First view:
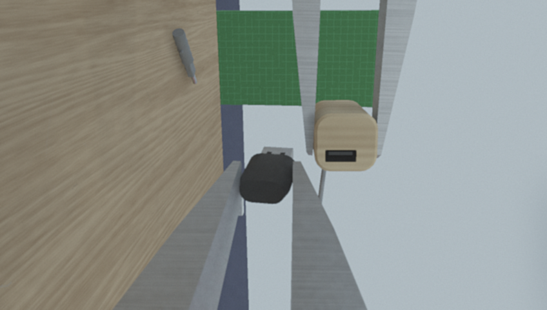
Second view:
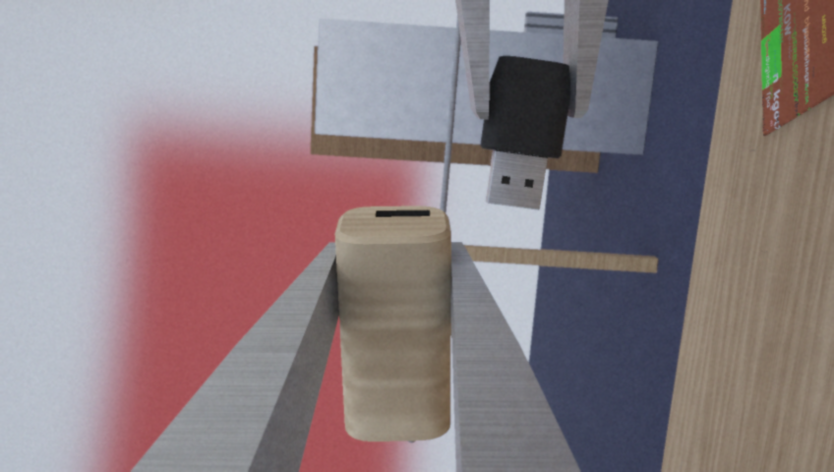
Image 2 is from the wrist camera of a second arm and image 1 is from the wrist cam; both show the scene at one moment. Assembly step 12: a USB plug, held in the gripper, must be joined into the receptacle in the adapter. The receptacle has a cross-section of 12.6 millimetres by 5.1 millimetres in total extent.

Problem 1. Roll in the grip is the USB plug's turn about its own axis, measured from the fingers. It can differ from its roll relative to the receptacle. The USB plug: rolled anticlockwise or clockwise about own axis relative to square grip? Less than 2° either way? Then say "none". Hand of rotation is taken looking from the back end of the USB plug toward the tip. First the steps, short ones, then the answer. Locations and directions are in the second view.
Across its tip, its midline runs from (486, 202) to (538, 209)
Square in the fingers, that would run from (486, 202) to (538, 209)
So it's rolled about 0°
So: none
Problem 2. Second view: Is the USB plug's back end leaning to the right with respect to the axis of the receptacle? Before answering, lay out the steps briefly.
Tip at (512, 206)
30 mm back along its center line: (532, 73)
If it were straight, that would be at (516, 72)
The difference has a component of 18.7 px to the right
At about 4.61 px/mm, that's 18.7 / 4.61 = 4.1 mm
Its back end leans asin(4.1 / 30) = 8° that way, so its tip points to the left
So: Yes
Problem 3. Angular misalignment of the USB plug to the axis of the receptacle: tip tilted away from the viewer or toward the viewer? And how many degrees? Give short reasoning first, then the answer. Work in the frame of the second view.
If it were straight, the USB plug would be seen about 73° from end-on
It's seen about 87° from end-on
Its back end leans 87 - 73 = 14° away from the viewer, so its tip points toward the viewer
So: Toward, 14°
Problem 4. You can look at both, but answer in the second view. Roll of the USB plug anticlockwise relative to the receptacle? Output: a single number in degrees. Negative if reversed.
-1
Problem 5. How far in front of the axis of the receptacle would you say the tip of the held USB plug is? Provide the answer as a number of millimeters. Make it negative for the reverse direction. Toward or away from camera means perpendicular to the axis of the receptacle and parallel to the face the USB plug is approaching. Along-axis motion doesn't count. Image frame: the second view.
0.4
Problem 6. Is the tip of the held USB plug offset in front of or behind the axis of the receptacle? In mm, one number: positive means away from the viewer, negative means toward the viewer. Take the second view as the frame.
-0.4
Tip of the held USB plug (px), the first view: (278, 152)
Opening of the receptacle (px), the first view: (340, 156)
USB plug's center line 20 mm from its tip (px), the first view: (268, 175)
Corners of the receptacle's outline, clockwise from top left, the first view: (325, 149), (356, 149), (356, 162), (324, 162)
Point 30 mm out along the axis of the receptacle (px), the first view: (348, 174)
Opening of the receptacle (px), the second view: (402, 213)
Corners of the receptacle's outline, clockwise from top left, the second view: (375, 210), (429, 209), (430, 216), (374, 217)
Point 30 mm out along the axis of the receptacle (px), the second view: (400, 81)
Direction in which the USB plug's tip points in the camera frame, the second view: [-0.13, 0.99, 0.11]
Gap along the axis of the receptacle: 1.9 mm
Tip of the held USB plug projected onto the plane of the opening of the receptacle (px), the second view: (512, 214)
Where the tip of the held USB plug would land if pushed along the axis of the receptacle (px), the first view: (278, 151)
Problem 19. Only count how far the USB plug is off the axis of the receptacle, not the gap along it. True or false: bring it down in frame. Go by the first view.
True
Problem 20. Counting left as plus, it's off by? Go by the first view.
24.9 mm
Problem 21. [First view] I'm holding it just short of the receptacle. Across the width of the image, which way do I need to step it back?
To the right.
